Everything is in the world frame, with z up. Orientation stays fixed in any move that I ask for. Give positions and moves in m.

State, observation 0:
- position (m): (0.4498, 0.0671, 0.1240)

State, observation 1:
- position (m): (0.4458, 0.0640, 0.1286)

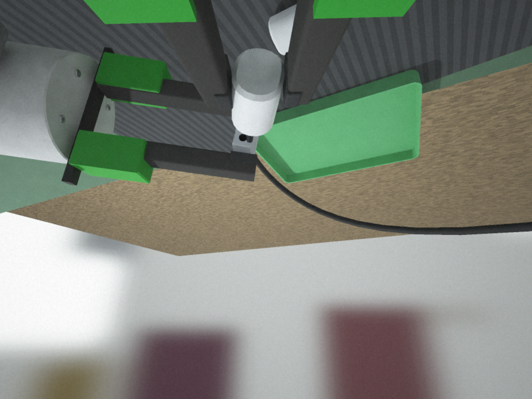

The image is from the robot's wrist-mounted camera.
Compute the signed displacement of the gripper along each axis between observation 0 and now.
(-0.0040, -0.0031, 0.0046)
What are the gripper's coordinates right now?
(0.4458, 0.0640, 0.1286)
